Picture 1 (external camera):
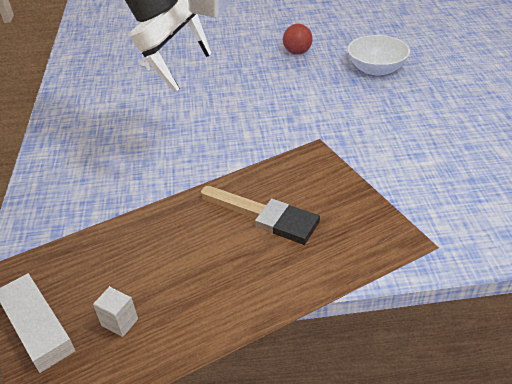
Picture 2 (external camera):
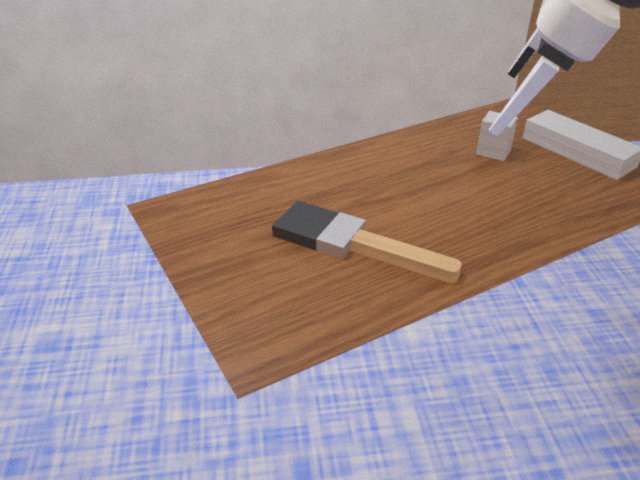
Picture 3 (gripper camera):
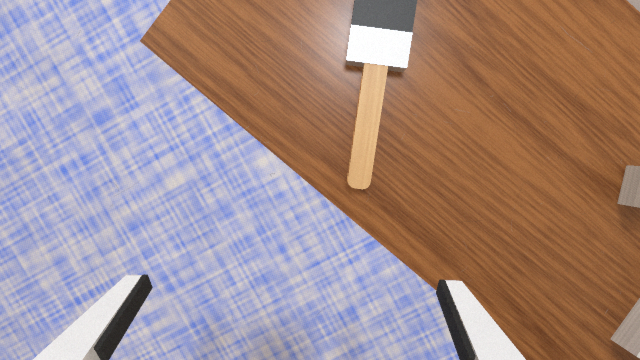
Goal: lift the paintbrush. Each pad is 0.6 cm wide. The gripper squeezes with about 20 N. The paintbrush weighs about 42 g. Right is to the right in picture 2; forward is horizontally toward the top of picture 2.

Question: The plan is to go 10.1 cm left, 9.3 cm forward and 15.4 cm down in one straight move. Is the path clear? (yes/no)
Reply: yes
